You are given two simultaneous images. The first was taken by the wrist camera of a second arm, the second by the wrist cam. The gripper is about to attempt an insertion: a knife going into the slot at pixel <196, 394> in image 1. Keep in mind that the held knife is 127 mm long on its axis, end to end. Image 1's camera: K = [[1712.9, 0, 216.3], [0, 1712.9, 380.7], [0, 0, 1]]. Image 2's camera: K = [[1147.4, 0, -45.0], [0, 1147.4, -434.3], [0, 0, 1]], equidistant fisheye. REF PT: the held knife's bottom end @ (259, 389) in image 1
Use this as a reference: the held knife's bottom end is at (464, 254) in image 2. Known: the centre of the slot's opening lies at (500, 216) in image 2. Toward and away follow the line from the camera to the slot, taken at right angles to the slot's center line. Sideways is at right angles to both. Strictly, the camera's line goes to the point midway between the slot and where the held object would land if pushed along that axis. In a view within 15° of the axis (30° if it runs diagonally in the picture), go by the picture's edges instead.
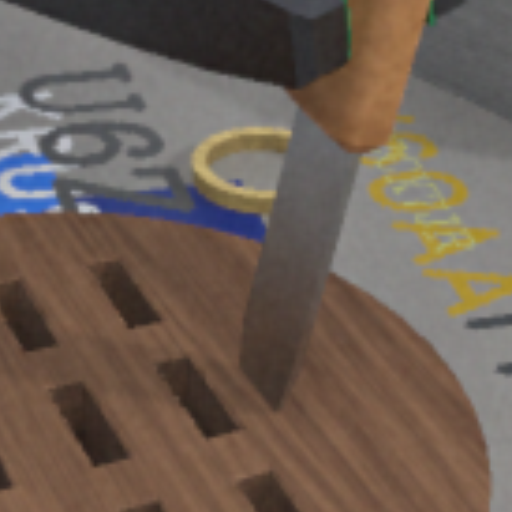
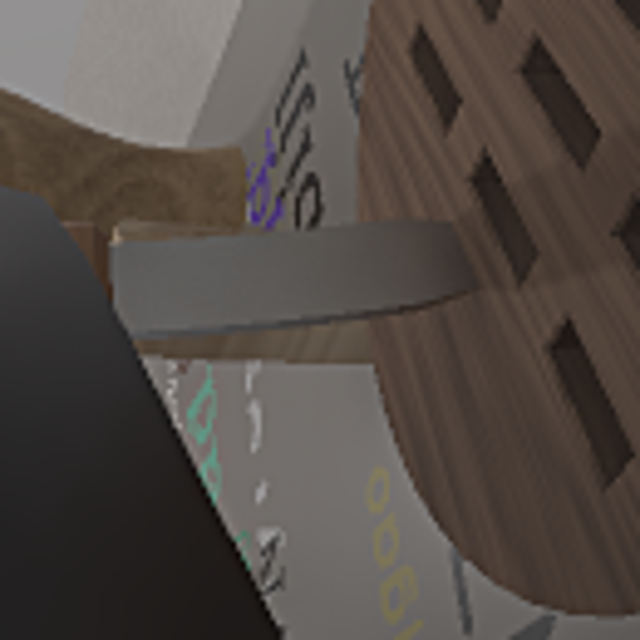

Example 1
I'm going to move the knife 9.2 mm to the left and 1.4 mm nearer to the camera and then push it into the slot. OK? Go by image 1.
No. Swing the knife's tail end 10.2° to the left and 5.1° nearer to the camera, pivoting on its leading end. Then make that move, and guide it straight in.
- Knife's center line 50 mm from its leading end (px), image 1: (342, 80)
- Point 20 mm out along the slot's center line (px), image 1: (200, 281)
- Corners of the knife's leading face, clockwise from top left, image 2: (450, 220), (479, 286), (478, 290), (449, 224)
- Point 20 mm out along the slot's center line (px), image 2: (344, 215)
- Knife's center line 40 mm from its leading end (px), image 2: (139, 289)
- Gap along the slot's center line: 0.2 mm
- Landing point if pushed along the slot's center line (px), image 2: (466, 254)
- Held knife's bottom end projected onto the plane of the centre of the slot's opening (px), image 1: (259, 391)
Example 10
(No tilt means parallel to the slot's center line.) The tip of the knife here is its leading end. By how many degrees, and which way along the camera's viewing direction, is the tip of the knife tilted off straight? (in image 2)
7.7° toward the camera
